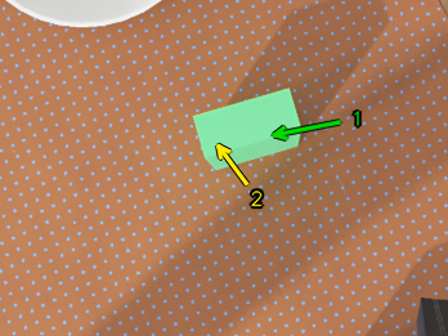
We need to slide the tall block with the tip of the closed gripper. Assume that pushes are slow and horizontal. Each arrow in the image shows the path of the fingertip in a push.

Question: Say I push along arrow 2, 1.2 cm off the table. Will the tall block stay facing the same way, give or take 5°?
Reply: No.
